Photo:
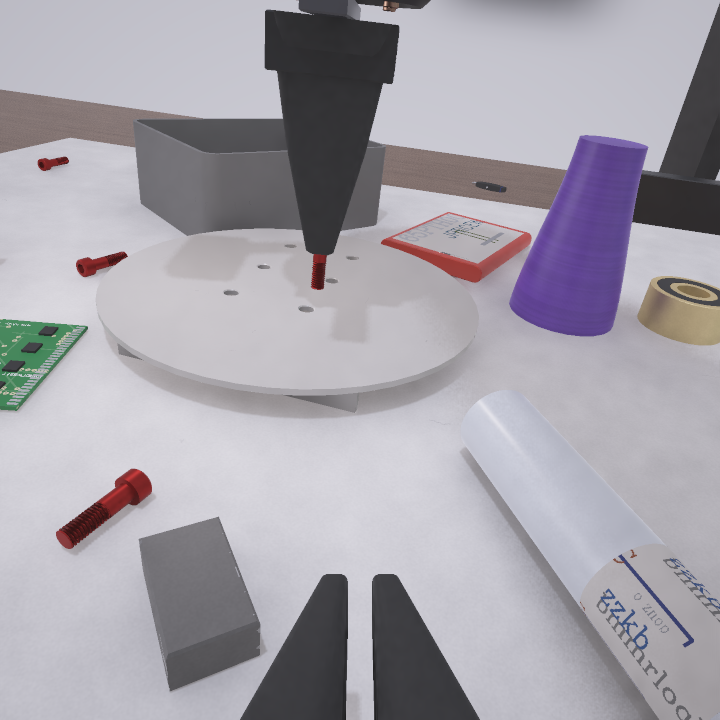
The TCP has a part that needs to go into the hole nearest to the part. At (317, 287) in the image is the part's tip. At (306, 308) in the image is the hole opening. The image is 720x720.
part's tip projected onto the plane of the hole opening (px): (316, 307)
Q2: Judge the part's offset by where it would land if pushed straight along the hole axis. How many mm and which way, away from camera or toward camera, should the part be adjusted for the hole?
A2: 2 mm toward the camera.
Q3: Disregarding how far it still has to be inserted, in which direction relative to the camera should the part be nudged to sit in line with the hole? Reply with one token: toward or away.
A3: toward
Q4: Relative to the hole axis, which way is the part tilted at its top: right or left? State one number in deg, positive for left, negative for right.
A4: -1
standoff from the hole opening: 10 mm
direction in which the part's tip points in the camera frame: [-0.11, 0.90, 0.42]
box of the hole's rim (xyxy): [299, 305, 314, 311]
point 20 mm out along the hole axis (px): (309, 266)
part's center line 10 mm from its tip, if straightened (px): (318, 266)
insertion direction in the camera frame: [-0.10, 0.86, 0.50]
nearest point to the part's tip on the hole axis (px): (307, 288)
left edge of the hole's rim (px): (299, 308)
